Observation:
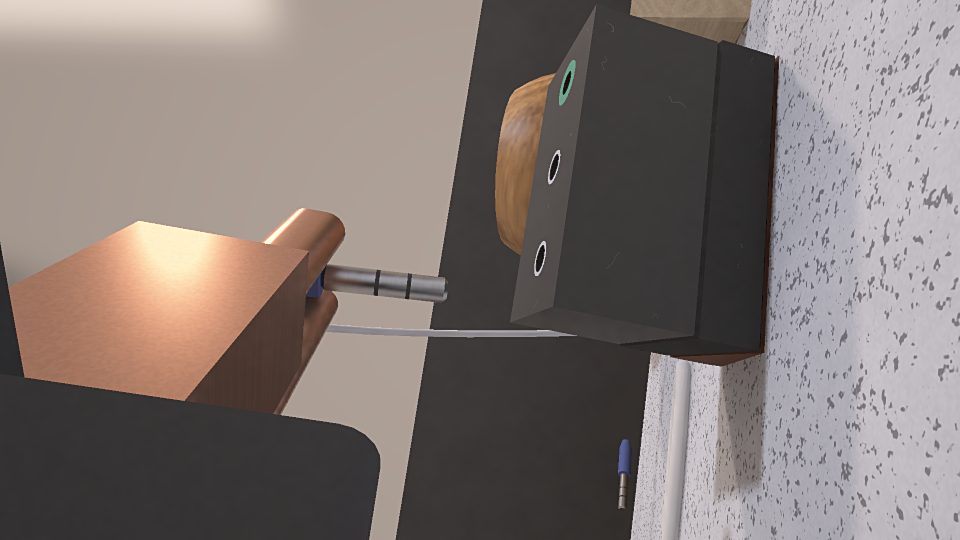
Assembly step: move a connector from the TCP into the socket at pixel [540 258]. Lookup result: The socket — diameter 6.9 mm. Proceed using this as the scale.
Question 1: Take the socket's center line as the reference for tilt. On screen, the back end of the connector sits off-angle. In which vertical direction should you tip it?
Up
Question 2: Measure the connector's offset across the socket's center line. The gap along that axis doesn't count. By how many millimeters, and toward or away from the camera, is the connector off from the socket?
5.0 mm away from the camera.
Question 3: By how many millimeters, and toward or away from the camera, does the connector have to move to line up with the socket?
5.0 mm toward the camera.
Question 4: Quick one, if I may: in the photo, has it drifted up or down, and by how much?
Down, 12.5 mm
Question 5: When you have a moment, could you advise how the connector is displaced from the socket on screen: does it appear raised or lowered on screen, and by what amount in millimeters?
Lowered, 12.5 mm
